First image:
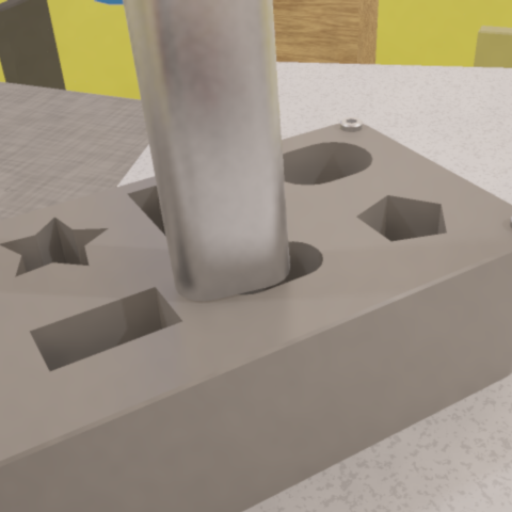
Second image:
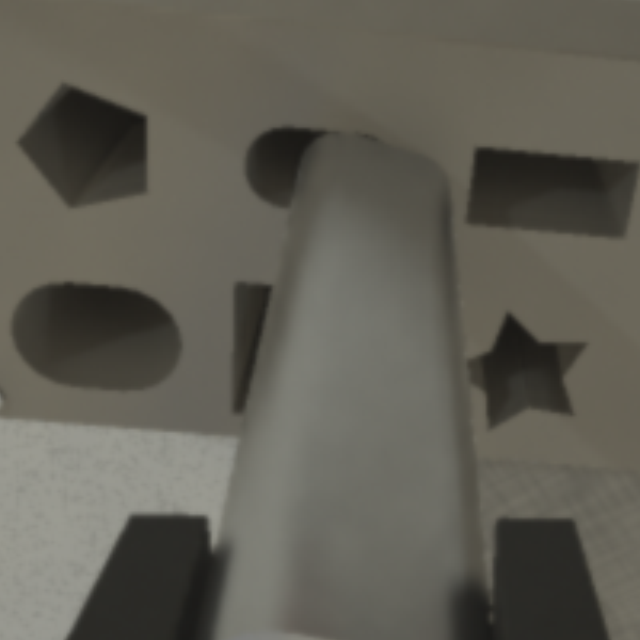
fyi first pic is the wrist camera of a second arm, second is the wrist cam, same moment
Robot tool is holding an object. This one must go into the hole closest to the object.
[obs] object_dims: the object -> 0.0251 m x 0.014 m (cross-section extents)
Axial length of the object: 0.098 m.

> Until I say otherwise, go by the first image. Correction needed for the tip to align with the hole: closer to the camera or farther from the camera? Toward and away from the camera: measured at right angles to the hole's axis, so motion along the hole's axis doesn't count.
Farther

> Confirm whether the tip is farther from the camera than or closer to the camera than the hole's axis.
Closer

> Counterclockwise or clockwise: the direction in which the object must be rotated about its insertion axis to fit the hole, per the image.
counterclockwise

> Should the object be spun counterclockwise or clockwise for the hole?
Counterclockwise

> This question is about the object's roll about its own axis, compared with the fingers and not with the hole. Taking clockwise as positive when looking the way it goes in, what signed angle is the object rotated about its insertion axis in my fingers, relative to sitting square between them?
19°

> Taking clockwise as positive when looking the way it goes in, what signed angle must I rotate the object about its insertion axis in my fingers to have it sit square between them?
-19°

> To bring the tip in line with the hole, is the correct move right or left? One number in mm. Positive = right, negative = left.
8

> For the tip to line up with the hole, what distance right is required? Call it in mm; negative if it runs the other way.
8

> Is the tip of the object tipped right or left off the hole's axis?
Right

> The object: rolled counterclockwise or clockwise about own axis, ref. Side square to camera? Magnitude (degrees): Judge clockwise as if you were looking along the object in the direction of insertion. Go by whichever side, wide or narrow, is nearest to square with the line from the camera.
Counterclockwise, 11°
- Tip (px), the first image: (232, 275)
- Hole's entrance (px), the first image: (269, 266)
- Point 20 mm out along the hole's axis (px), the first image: (265, 185)
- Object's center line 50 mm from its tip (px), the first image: (203, 39)
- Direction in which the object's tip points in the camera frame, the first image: [0.07, 0.81, 0.58]
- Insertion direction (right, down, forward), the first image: [0.04, 0.81, 0.59]
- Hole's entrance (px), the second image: (323, 171)
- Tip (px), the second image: (375, 182)
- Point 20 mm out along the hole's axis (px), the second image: (310, 225)
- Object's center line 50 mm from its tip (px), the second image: (365, 358)
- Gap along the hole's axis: 1 mm
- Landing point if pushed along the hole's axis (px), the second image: (376, 180)
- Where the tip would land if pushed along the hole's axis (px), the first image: (233, 278)

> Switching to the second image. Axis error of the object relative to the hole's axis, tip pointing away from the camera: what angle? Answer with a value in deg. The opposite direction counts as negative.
-1

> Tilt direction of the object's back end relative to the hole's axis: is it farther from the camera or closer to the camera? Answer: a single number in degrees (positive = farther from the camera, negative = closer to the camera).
1
